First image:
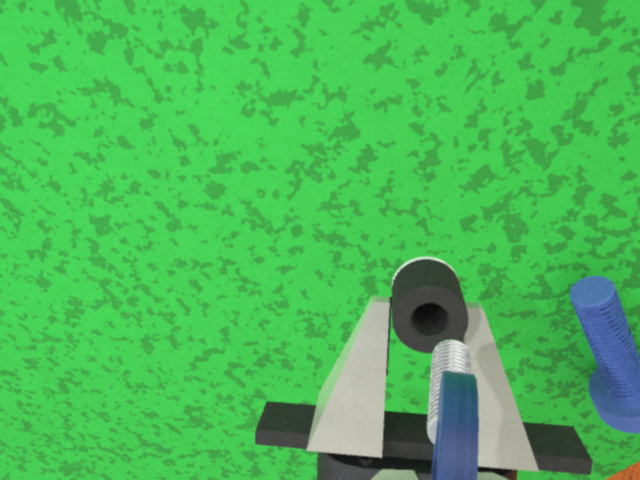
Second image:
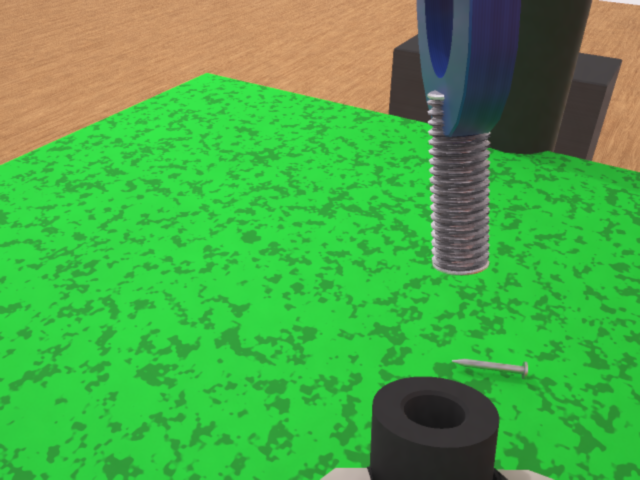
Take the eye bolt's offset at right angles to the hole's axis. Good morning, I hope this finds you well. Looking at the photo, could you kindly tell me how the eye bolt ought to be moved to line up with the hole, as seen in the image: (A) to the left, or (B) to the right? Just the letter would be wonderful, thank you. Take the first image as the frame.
A
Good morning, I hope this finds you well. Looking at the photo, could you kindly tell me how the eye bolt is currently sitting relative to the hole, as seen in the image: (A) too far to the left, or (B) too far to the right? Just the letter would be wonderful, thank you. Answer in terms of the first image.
B
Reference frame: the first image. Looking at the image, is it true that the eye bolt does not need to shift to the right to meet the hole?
Yes
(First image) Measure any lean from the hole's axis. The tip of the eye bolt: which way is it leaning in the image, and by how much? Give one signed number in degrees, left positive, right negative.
-6°
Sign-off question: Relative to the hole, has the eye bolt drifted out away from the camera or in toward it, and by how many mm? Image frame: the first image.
In toward the camera, 3.0 mm
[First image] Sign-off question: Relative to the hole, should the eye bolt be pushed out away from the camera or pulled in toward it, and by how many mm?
Out away from the camera, 3.0 mm
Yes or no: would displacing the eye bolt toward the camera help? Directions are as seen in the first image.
No
